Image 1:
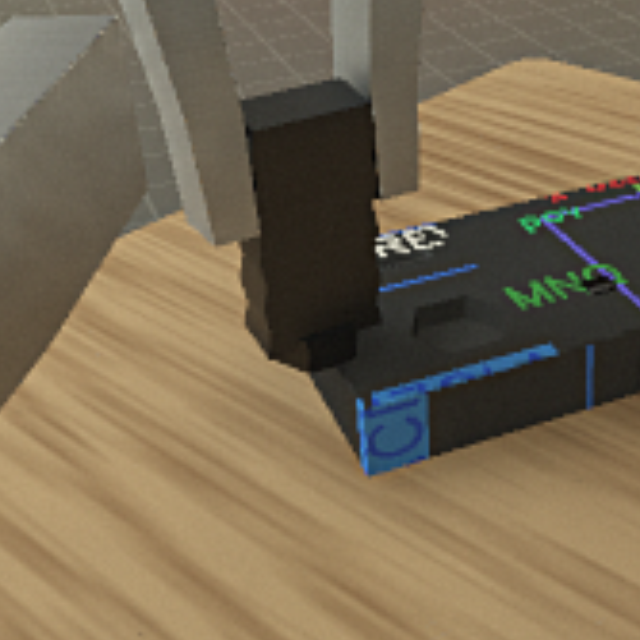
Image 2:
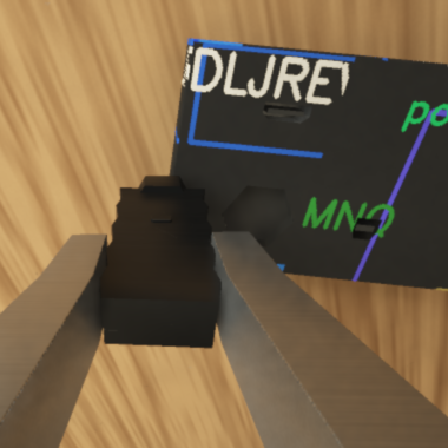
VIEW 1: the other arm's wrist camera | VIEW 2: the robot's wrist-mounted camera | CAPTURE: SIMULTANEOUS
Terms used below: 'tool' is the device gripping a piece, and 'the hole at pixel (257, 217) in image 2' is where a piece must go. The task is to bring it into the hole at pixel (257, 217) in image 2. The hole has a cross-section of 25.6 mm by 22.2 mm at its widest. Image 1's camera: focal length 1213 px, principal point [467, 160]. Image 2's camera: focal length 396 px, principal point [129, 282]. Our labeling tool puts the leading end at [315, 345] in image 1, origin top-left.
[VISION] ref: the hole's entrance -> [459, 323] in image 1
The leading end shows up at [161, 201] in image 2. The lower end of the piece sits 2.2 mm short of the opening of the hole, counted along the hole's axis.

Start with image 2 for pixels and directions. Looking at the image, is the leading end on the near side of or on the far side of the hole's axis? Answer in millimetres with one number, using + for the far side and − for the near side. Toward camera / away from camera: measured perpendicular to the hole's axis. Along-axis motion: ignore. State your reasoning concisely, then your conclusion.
Image 2: leading end at [161, 201], hole at [257, 217]
Image 1: leading end at [315, 345], hole at [459, 323]
Let g be the gap along the axis, d the offset away from image 2's camera, and s the offset to the right in image 2
s ≈ -30.1 mm
In image 2 it looks -20.4 mm out along the axis: 0.44 g + 0.87 d + 0.2 s = -20.4
In image 1 it looks -3.6 mm out along the axis: 0.85 g - 0.36 d + 0.39 s = -3.6
Solving: g = 2.1 mm, d = -17.6 mm
So: -17.6

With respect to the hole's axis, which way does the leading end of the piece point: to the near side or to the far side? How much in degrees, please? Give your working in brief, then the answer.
Leading end at [161, 201]
50 mm back along its center line: [159, 291]
If it were straight, that would be at [161, 275]
The difference has a component of 15.1 px to the far side
At about 3.53 px/mm, that's 15.1 / 3.53 = 4.3 mm
Its back end leans asin(4.3 / 50) = 5° that way, so its leading end points to the near side
So: 5 deg to the near side

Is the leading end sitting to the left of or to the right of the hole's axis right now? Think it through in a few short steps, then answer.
Leading end at [161, 201], hole at [257, 217]
Gap along the axis ≈ 2.2 mm
Pushed straight in, it lands at [161, 198]
Its miss has a component of 87.6 px left
Scale that way ≈ 2.91 px/mm
Offset = 87.6 / 2.91 = 30.1 mm
So: left

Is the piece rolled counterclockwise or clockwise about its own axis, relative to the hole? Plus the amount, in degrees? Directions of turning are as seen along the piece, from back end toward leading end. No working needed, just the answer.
6 deg counterclockwise
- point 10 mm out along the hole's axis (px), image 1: [457, 286]
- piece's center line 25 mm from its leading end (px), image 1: [308, 253]
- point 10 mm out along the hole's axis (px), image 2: [263, 229]
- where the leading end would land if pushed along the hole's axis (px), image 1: [315, 353]
